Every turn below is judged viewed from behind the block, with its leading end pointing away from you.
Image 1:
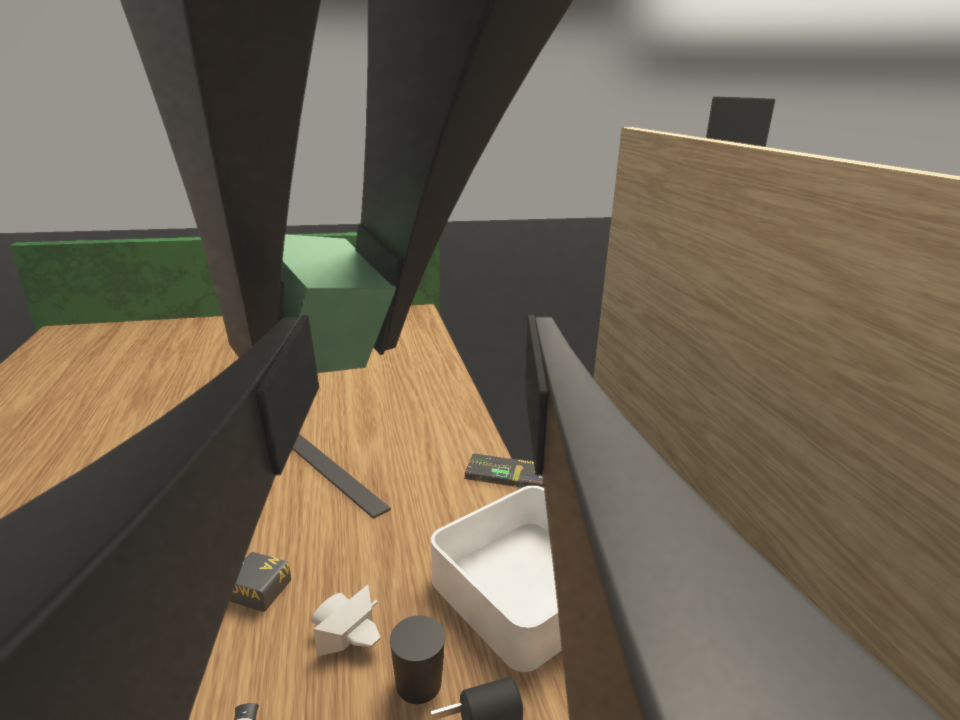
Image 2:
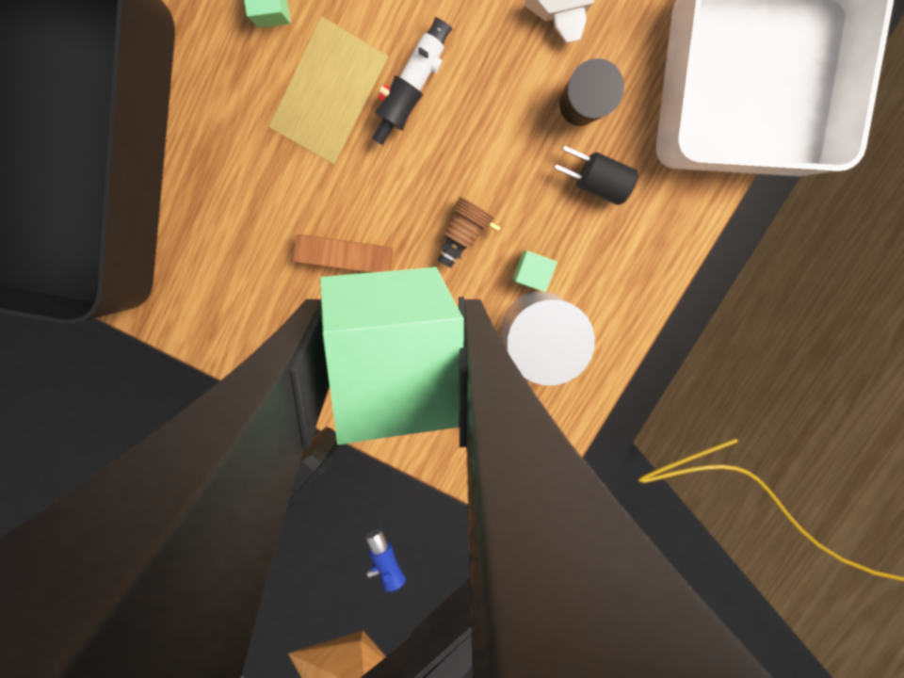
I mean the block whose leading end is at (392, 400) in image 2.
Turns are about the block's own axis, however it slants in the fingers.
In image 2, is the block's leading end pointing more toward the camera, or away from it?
away
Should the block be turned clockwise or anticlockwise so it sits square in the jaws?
clockwise
